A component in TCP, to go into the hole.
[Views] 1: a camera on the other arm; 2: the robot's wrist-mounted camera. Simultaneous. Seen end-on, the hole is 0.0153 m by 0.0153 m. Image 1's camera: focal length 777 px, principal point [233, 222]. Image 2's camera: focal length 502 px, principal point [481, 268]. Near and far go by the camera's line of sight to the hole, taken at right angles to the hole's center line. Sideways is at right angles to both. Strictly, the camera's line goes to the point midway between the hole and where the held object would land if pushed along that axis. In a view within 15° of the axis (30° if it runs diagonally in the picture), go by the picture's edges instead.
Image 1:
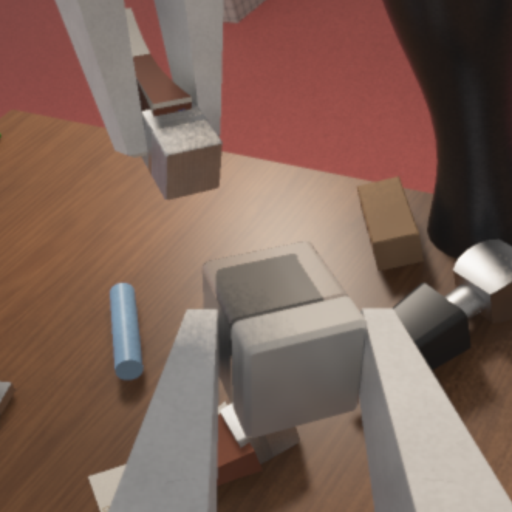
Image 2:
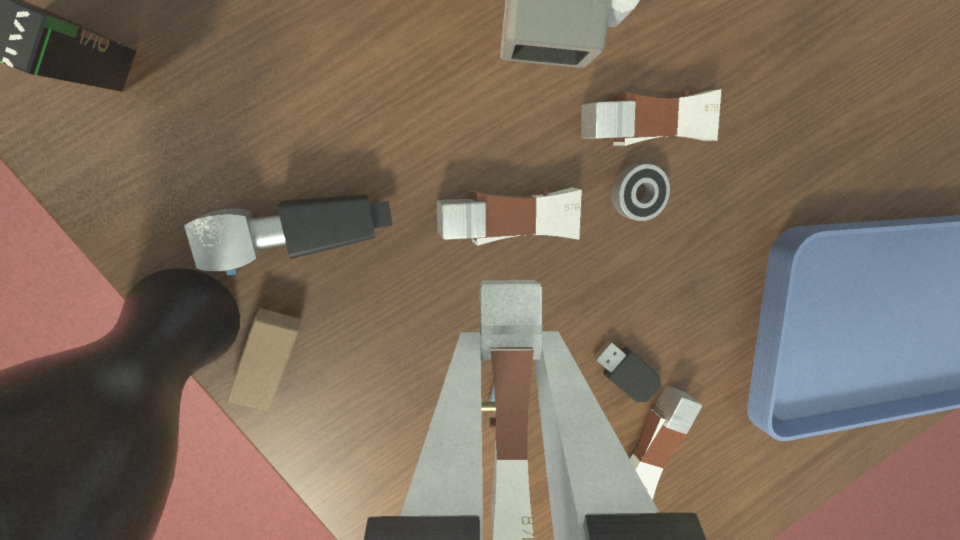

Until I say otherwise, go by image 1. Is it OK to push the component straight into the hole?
Not yet. Swing the component's back end 11.2° to the far side, pivoting on its tip. Shift the component 1 mm left and 5 mm to the near side. Then push it straight in.
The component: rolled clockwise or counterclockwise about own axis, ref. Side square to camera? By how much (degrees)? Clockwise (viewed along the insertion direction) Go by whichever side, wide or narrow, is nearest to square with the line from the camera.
25.4° counterclockwise
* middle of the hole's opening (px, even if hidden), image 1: [257, 294]
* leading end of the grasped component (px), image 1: [194, 172]
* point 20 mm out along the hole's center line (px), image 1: [224, 236]
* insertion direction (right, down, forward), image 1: [0.31, 0.53, -0.79]
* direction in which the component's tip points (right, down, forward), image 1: [0.40, 0.64, -0.65]
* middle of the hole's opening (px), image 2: [548, 55]
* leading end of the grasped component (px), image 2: [509, 282]
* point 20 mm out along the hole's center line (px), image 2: [537, 146]
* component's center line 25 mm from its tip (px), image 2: [510, 379]
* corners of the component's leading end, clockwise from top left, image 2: [481, 280], [534, 280], [540, 283], [481, 284]
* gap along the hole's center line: 54 mm
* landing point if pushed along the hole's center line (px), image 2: [533, 57]
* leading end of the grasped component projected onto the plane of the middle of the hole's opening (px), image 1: [271, 307]
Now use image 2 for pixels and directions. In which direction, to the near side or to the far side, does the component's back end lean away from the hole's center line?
near side
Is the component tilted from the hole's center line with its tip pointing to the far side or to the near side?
far side
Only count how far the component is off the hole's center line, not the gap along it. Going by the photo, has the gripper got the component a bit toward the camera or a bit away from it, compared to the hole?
A bit away from the camera, 4 mm.
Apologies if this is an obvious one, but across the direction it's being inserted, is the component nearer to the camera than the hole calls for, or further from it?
further
